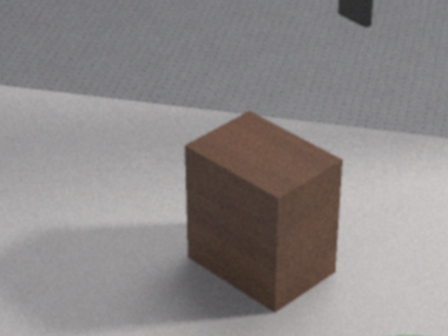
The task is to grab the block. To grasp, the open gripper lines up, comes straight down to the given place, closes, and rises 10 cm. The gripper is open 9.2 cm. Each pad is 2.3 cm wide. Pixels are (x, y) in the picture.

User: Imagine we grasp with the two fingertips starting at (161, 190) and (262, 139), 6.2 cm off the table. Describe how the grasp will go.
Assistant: It's held firmly, and lifts cleanly.
